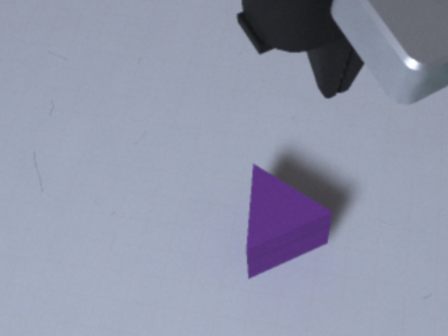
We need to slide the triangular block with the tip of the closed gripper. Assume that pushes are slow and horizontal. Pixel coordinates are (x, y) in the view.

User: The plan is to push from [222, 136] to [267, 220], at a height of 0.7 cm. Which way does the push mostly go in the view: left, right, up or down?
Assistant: down

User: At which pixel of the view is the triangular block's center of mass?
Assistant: [277, 223]

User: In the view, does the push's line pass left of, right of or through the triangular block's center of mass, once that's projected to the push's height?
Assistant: Through it

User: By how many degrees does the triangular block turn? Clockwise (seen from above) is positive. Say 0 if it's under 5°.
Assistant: 0
